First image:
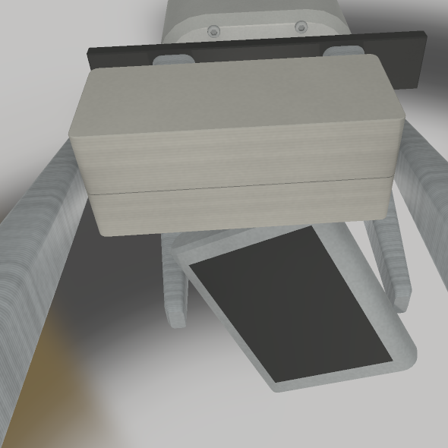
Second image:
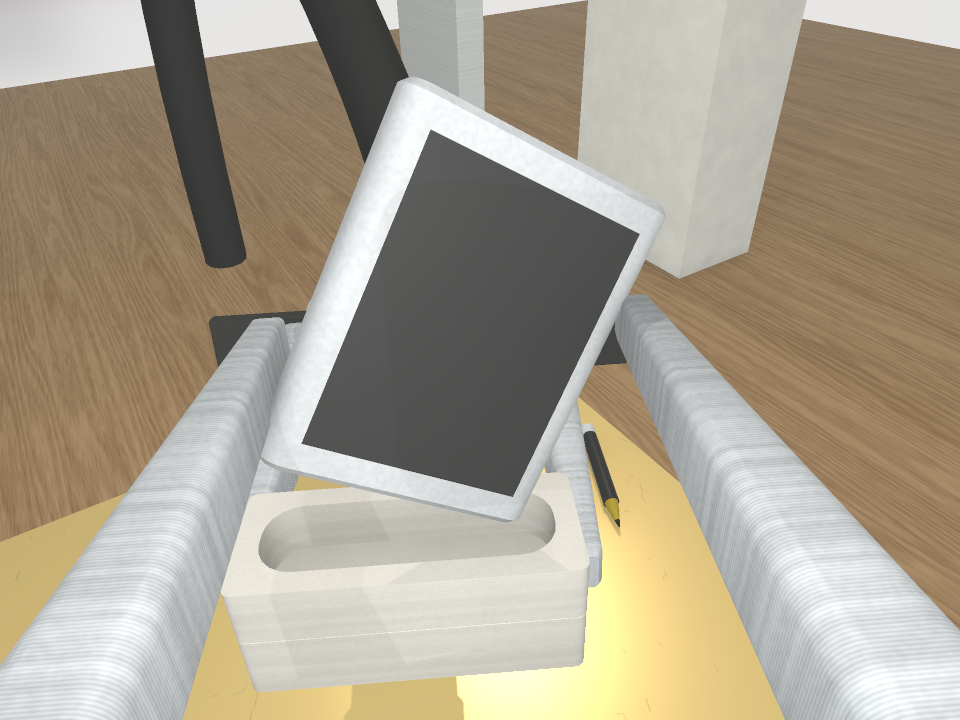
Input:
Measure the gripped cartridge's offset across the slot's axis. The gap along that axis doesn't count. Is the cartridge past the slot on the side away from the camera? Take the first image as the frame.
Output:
Yes

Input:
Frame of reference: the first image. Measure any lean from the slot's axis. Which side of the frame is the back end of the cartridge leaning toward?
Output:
Right

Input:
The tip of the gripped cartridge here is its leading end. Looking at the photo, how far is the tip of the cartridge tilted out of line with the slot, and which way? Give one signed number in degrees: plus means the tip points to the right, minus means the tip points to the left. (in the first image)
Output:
-27°

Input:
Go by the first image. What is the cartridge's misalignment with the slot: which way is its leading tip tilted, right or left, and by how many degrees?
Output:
Left, 27 degrees

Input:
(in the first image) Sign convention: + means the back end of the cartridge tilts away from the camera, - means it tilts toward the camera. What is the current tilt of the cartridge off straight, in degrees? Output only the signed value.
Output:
-19

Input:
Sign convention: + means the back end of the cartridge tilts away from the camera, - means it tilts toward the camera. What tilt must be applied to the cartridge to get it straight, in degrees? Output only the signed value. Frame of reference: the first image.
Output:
+19

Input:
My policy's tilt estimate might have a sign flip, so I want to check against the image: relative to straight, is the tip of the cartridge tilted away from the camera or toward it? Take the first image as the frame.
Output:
The tip is tilted away from the camera.

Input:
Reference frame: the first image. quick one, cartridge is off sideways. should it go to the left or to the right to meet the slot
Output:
to the right

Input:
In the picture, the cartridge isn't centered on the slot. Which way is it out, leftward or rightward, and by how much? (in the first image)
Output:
Leftward, 1 mm
